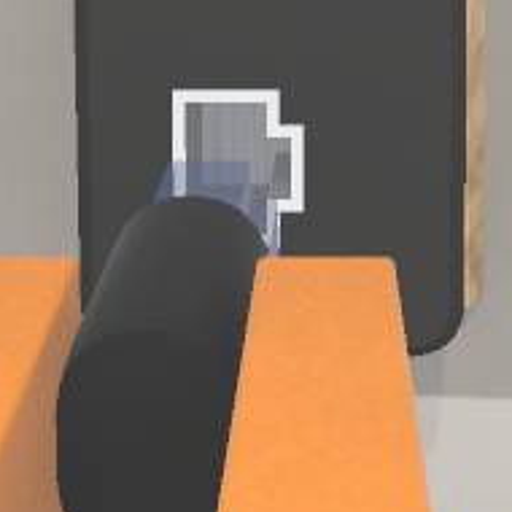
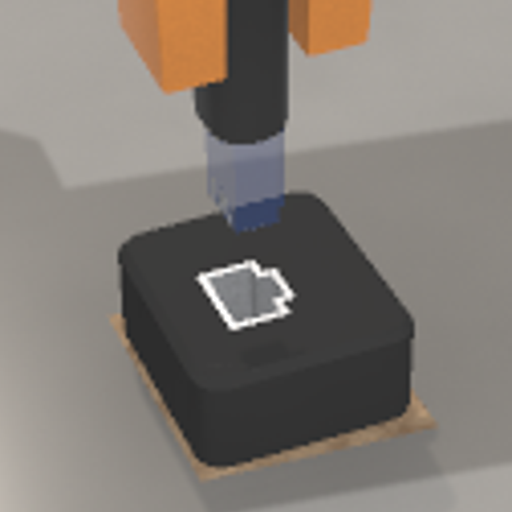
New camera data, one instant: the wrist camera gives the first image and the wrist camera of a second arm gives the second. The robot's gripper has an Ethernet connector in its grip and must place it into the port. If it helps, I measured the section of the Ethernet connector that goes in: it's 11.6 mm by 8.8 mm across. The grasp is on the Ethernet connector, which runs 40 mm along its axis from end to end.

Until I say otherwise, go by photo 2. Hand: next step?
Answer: It's lined up and straight, so slide it straight in.
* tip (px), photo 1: [211, 228]
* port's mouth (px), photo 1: [226, 168]
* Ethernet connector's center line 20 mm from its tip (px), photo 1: [184, 321]
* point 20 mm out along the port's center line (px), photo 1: [204, 242]
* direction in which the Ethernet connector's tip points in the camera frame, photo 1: [0.00, -0.12, 0.99]
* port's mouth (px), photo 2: [242, 294]
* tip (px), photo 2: [242, 207]
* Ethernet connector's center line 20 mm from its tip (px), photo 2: [240, 85]
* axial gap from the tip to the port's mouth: 15.7 mm
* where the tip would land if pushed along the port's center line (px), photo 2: [244, 295]
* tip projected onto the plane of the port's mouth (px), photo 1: [227, 171]
